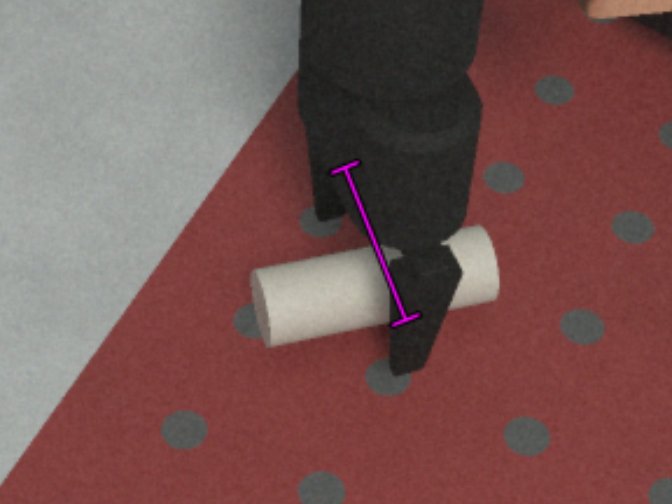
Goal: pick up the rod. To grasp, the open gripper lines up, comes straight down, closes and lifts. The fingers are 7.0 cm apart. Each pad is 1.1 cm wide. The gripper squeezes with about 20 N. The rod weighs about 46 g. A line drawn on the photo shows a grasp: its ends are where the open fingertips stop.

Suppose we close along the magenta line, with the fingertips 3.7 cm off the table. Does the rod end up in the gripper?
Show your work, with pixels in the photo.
Open fingertips: (344, 167) and (405, 320)
Way in: clear.
Between the pads: nothing. They close 0.9 cm short of it.
Answer: No.
